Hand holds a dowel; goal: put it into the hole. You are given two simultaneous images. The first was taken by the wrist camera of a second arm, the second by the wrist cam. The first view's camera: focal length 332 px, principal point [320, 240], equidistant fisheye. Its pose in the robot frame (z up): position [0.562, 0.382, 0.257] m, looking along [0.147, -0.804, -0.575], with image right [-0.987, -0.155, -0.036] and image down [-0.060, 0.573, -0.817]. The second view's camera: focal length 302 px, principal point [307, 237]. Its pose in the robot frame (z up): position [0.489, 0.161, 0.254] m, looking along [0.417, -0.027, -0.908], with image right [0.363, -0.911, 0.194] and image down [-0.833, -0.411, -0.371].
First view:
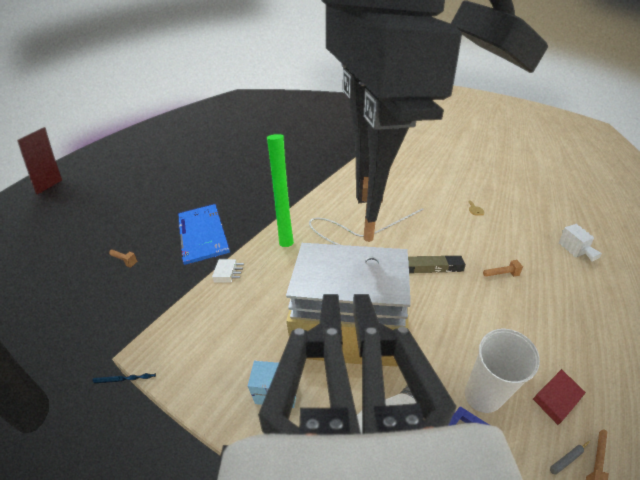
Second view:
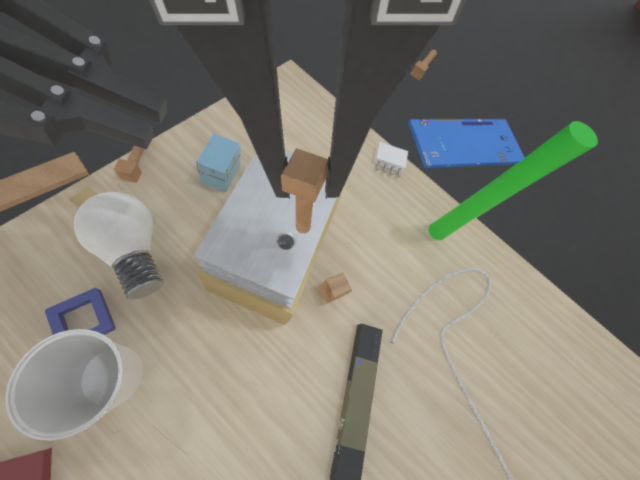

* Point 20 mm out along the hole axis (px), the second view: [288, 226]
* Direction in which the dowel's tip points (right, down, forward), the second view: [-0.03, 0.40, 0.92]
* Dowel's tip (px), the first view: [368, 238]
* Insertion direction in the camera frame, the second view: [-0.13, 0.40, 0.91]
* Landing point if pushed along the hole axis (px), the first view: [367, 255]
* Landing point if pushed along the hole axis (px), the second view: [299, 239]

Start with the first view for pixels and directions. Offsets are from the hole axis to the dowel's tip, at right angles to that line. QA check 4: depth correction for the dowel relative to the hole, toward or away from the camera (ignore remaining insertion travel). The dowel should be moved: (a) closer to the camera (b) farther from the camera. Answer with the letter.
a

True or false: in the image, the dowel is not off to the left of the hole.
False

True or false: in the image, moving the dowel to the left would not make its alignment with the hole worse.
False
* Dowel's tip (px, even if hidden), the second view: [303, 227]

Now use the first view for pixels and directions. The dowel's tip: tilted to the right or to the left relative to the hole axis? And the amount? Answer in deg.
2° left

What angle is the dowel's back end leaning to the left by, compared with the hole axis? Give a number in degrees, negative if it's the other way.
-2
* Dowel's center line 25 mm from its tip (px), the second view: [304, 205]
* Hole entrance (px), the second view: [285, 241]
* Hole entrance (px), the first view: [372, 261]
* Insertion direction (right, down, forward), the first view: [0.05, 0.77, 0.63]
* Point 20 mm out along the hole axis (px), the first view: [373, 242]

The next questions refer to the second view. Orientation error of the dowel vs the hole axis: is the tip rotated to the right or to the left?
Right

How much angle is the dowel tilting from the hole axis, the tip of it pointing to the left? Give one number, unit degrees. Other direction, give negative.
-5

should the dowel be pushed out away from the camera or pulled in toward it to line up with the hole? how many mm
pulled in toward the camera, 3 mm

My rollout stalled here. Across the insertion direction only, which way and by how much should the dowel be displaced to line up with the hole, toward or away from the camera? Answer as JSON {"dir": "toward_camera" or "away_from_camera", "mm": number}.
{"dir": "toward_camera", "mm": 3}
